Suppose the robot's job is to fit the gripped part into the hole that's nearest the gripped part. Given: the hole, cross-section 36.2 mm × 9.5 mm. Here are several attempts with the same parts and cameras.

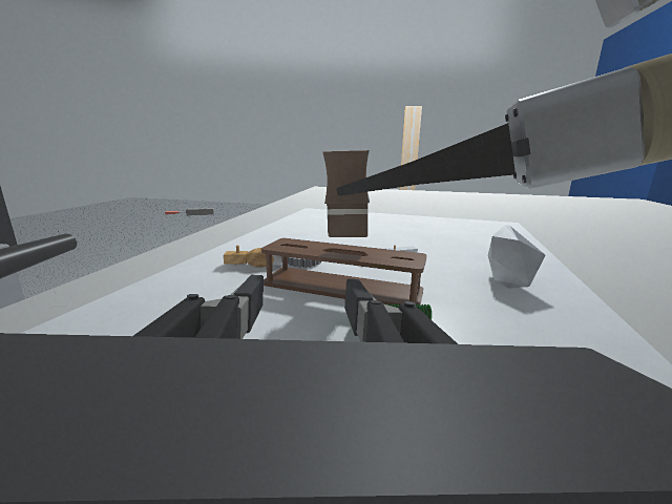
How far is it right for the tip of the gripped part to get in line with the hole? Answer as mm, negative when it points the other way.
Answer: -2
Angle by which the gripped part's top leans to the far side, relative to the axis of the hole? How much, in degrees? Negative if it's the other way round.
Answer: 0
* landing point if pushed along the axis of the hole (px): x=347, y=249
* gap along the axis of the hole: 11 mm

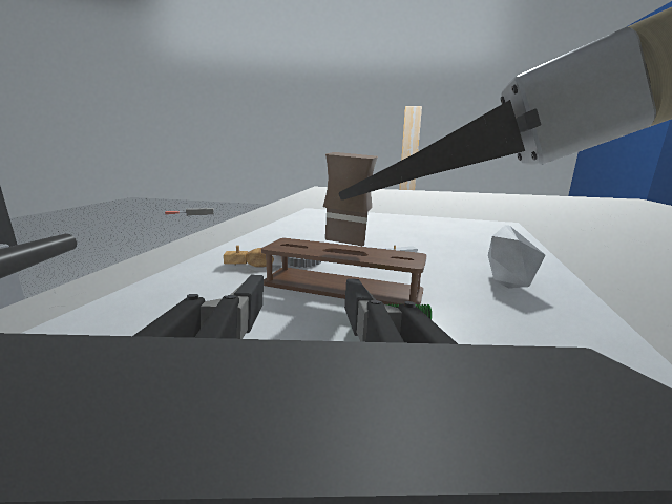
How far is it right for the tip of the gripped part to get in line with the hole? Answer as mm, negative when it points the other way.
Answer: 1
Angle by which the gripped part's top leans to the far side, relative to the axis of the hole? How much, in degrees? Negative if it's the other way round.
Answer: -4
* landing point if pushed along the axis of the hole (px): x=345, y=252
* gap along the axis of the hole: 9 mm

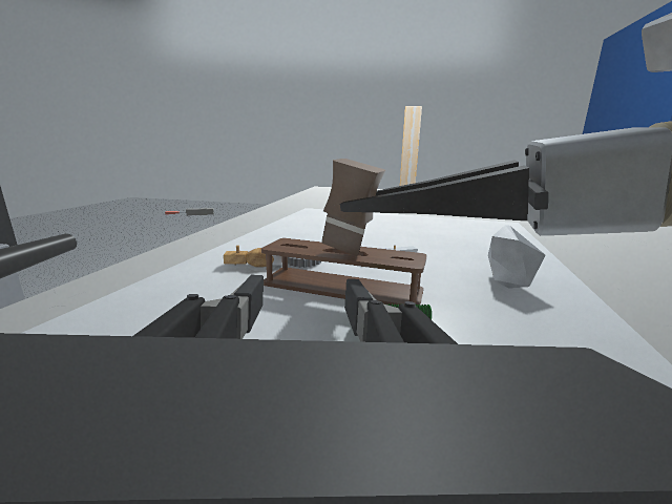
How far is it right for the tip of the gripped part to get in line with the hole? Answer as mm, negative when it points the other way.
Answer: 4
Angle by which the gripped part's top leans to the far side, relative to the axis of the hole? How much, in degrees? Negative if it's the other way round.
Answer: -7
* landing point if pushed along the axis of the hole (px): x=340, y=253
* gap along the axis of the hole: 4 mm

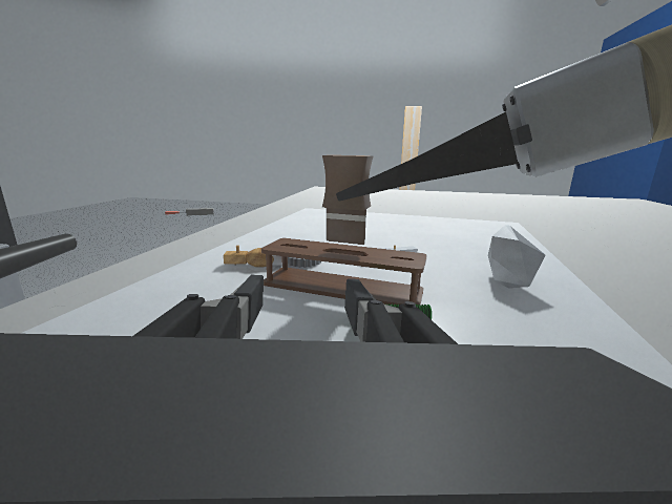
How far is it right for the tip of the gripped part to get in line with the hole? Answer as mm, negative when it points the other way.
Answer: 0
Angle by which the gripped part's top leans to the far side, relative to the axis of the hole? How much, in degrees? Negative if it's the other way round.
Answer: 0
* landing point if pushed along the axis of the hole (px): x=345, y=251
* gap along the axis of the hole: 8 mm

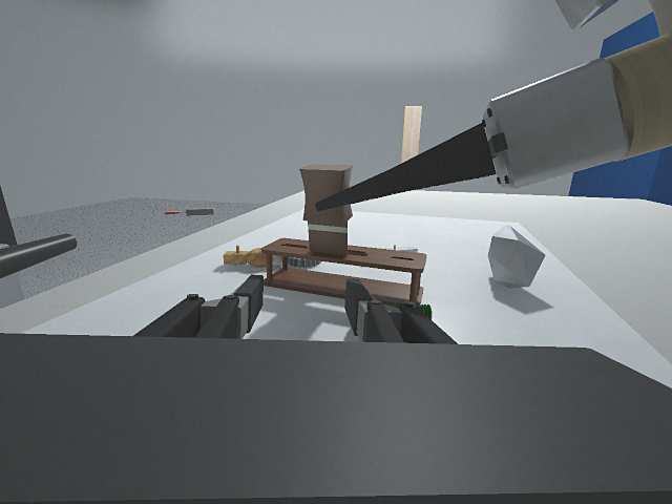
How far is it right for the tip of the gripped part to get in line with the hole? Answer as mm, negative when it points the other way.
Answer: 13
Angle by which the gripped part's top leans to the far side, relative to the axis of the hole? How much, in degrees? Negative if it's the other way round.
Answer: -6
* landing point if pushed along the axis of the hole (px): x=329, y=252
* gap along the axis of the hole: 0 mm

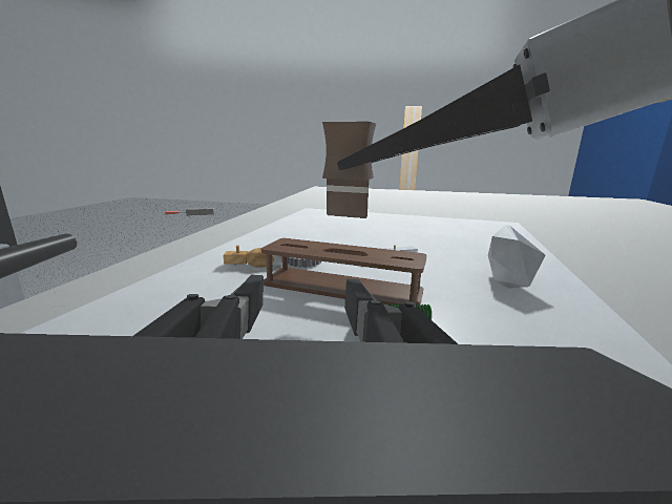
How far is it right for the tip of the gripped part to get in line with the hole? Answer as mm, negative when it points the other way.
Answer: -1
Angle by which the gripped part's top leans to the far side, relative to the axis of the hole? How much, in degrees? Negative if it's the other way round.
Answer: 0
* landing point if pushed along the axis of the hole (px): x=346, y=254
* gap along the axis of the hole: 30 mm

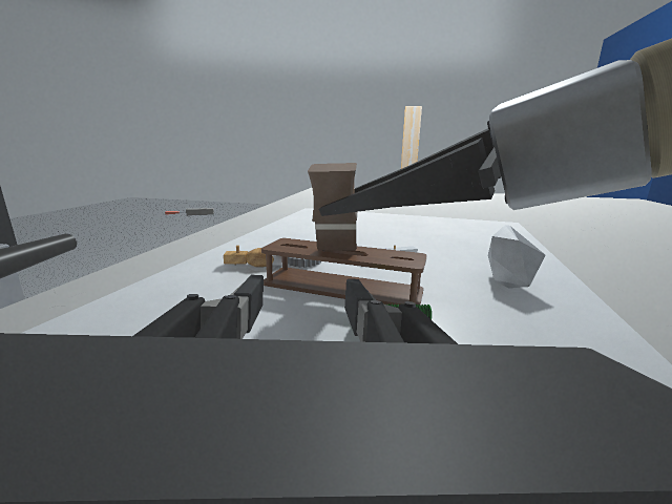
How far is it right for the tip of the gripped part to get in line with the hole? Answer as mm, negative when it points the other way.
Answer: 7
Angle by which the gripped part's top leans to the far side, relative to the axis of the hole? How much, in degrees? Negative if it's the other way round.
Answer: -11
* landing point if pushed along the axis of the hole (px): x=337, y=250
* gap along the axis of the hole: 1 mm
